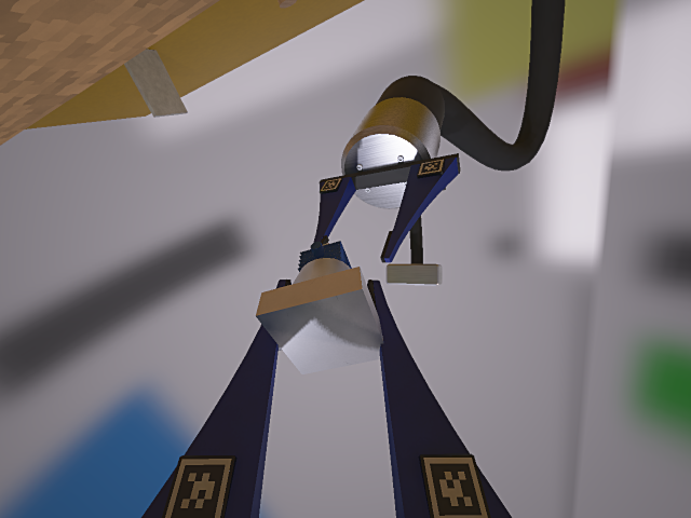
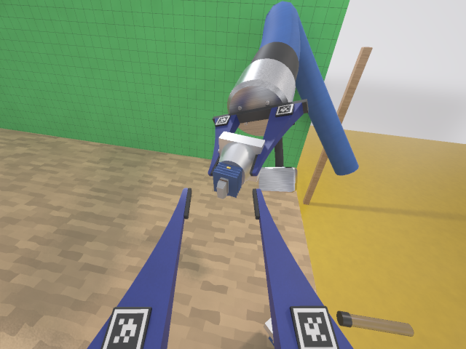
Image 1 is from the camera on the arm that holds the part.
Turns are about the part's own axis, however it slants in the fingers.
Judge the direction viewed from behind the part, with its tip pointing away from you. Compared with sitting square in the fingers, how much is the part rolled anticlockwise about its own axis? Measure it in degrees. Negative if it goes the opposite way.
20

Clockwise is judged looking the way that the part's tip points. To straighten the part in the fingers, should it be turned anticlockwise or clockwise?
clockwise

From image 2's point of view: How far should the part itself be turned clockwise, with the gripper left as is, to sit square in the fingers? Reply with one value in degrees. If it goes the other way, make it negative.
-20

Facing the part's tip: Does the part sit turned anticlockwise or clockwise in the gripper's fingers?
clockwise
